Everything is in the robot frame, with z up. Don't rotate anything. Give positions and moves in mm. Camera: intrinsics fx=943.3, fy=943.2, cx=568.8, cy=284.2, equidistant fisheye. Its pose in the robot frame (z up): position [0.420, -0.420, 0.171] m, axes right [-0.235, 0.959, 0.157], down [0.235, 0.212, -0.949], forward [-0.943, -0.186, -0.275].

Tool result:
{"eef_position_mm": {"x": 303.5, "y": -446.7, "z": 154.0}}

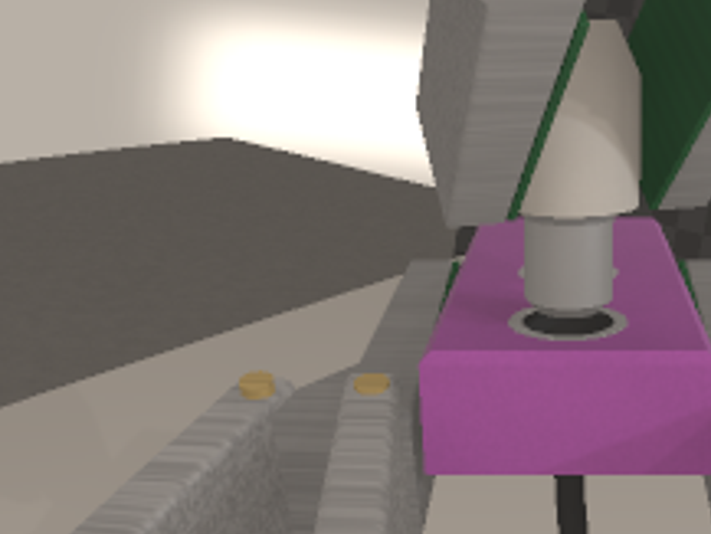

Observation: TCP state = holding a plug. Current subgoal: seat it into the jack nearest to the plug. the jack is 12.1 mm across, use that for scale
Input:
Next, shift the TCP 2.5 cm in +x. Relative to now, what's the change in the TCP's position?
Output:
{"x": 25.0, "y": 0.0, "z": 0.0}
